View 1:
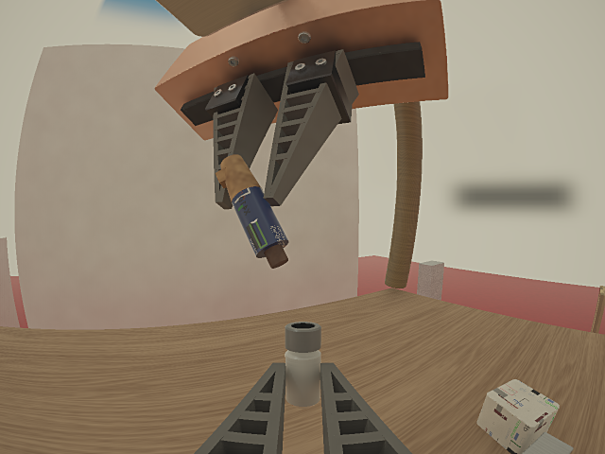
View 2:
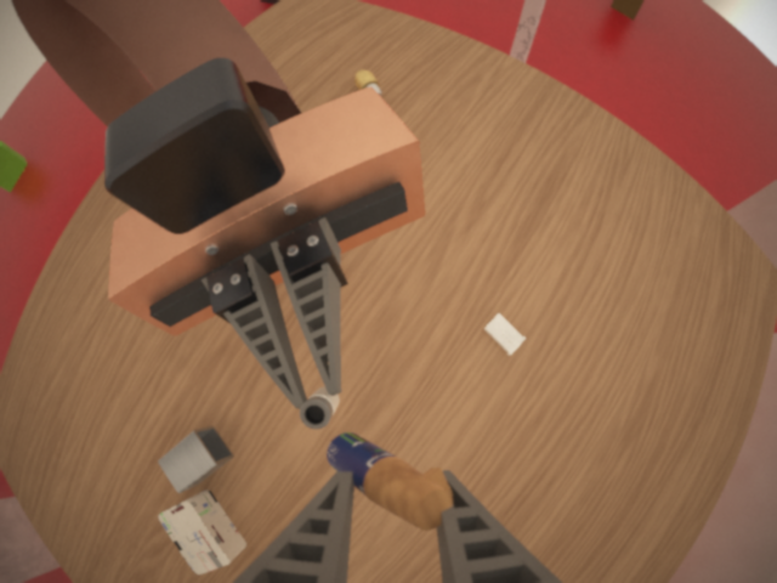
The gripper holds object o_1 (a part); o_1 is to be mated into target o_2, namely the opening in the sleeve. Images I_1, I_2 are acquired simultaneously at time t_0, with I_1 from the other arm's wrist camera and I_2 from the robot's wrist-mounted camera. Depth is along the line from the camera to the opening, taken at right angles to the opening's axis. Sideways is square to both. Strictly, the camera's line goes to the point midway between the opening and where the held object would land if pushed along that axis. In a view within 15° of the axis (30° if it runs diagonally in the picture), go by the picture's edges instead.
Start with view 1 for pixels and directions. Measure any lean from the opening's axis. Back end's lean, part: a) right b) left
b
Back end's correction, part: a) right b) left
a
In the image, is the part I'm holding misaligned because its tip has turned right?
Yes
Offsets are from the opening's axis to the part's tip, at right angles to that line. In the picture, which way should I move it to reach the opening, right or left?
right
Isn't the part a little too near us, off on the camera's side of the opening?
No
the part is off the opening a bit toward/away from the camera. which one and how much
away, 7.7 mm
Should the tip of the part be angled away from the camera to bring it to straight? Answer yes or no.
yes
